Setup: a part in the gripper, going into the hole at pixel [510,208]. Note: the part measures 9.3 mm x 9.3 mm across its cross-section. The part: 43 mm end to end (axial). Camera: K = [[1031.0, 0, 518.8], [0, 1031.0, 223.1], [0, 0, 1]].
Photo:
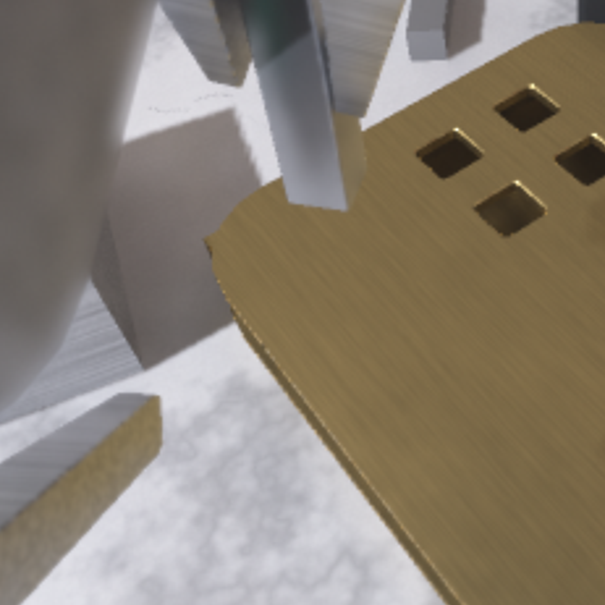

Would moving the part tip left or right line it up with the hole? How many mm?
28.8 mm right
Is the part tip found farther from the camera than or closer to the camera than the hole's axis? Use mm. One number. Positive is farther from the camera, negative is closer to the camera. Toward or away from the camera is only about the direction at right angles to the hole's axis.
-26.7
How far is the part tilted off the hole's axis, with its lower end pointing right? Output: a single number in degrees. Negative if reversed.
-3.0
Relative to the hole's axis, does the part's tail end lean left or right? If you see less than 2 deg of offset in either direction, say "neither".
Right
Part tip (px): (328, 183)
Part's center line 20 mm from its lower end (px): (306, 76)
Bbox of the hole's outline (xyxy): [472, 180, 548, 237]
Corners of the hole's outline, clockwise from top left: (472, 206), (514, 180), (548, 210), (505, 237)
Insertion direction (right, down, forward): [0.05, 0.66, 0.75]
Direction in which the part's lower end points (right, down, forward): [0.00, 0.67, 0.74]
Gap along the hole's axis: 41.6 mm
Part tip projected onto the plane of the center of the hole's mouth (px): (374, 347)
